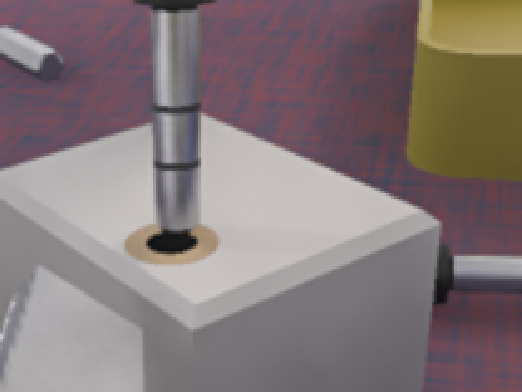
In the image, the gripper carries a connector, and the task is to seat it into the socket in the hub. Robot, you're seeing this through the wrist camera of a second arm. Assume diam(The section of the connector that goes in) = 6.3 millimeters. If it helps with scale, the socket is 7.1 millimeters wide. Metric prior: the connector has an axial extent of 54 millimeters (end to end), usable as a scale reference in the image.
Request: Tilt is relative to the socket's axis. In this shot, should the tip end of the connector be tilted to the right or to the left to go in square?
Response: It should be tilted to the right.

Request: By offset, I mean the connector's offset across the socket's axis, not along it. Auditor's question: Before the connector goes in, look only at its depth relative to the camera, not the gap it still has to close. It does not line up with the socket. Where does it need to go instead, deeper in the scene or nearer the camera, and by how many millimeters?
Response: Nearer the camera, 3.2 mm

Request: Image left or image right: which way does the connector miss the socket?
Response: Image right

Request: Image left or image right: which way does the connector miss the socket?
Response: Image right

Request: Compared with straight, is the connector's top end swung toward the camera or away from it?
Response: The top end is swung away from the camera.
